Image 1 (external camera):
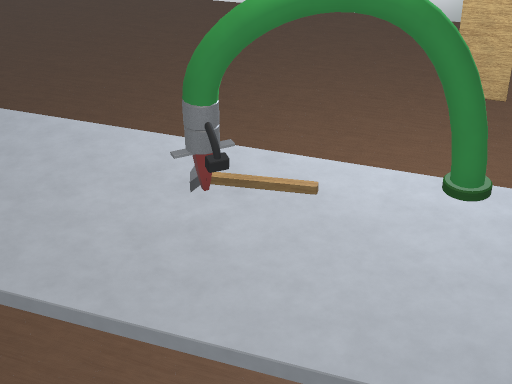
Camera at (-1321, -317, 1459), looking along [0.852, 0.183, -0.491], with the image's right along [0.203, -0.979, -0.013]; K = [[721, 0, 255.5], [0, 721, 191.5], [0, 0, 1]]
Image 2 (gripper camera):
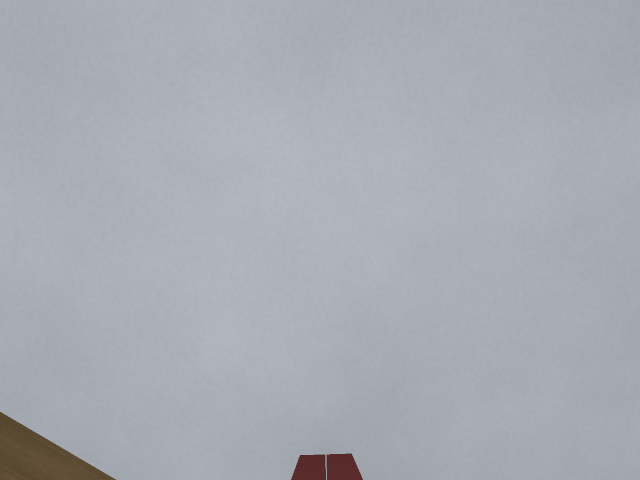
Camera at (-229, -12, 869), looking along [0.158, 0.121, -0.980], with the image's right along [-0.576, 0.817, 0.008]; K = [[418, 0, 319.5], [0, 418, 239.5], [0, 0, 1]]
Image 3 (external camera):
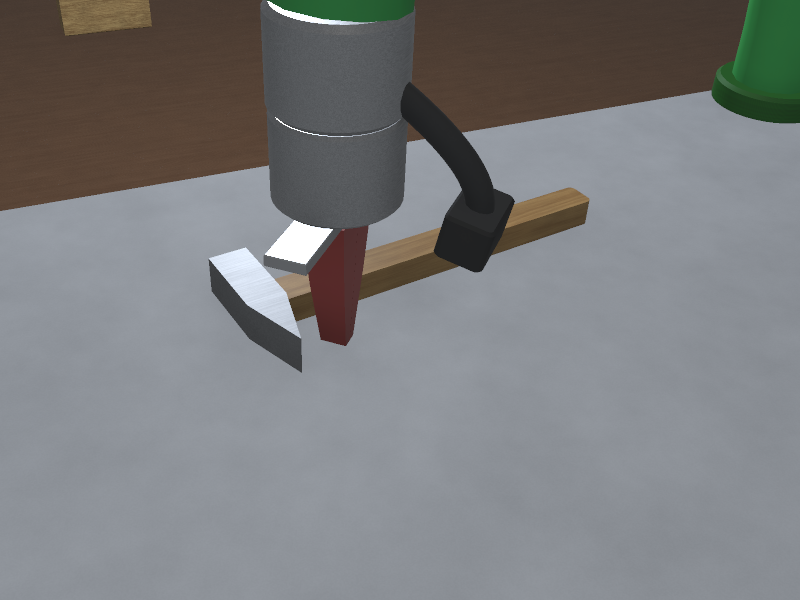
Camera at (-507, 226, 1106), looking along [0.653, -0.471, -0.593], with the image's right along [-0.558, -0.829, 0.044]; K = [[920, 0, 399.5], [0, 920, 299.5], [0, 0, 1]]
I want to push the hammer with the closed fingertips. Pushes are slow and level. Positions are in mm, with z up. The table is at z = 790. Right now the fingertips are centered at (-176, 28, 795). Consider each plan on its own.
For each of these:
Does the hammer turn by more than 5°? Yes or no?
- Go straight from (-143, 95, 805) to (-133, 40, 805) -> No
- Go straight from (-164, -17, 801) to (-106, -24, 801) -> Yes
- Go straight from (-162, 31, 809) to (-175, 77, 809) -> Yes
